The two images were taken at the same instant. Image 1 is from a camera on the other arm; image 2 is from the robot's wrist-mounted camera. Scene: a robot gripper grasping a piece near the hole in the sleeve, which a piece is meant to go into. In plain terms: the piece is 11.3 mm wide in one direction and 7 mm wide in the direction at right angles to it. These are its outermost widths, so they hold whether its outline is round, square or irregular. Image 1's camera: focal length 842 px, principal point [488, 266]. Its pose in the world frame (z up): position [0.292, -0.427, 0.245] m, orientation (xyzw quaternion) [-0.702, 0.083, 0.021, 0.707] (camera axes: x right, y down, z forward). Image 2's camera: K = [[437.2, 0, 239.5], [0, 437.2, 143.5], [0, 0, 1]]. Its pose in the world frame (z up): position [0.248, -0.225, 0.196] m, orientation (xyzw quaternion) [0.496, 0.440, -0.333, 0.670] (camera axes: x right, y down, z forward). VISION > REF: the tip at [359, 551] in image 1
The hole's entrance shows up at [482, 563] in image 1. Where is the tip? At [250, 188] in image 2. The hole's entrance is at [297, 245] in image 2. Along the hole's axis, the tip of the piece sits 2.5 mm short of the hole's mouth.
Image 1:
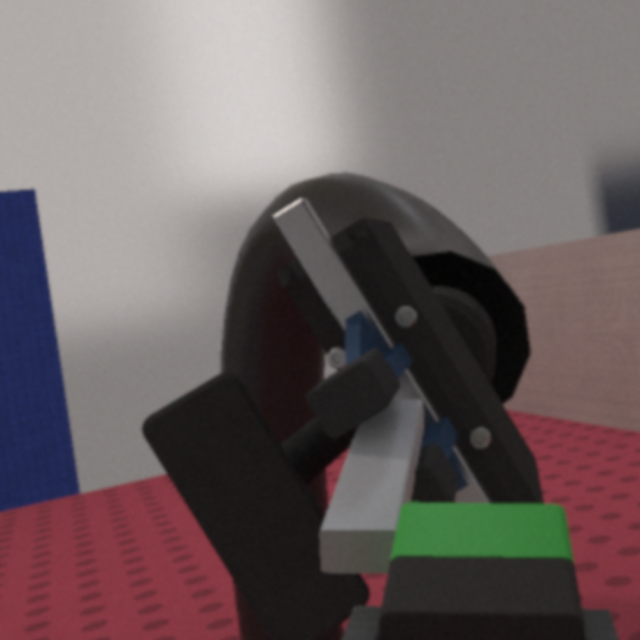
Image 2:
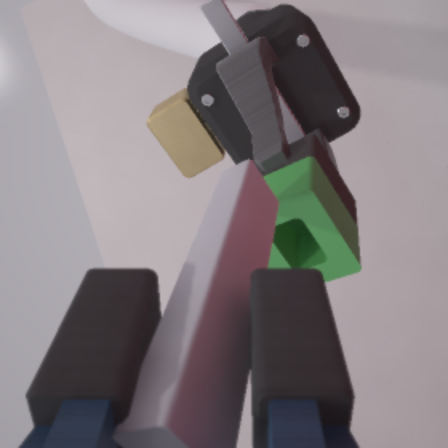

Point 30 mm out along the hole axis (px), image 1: [483, 464]
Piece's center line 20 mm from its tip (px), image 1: [377, 484]
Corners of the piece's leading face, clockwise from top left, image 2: [219, 172], [250, 158], [280, 203], [250, 215]
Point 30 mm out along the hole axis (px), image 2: [283, 379]
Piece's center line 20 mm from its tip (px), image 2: [229, 261]
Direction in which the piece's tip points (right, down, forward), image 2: [0.18, -0.47, 0.86]
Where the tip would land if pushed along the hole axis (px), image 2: [252, 181]
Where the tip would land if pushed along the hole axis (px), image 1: [356, 561]
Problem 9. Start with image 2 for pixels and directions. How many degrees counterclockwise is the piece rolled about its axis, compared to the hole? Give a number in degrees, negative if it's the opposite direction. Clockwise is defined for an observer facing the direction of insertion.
-1
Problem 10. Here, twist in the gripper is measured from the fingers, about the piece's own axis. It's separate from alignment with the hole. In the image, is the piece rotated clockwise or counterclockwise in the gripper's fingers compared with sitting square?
counterclockwise
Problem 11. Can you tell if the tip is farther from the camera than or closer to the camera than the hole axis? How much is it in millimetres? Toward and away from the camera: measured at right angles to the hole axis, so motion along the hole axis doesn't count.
13.9 mm closer
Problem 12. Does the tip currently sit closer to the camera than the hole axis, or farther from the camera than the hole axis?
Closer
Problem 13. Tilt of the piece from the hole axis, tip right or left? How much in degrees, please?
0 degrees
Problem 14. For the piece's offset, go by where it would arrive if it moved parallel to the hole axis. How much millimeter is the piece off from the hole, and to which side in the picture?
11.2 mm to the left
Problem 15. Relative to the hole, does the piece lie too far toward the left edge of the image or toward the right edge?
It lies too far toward the left edge.
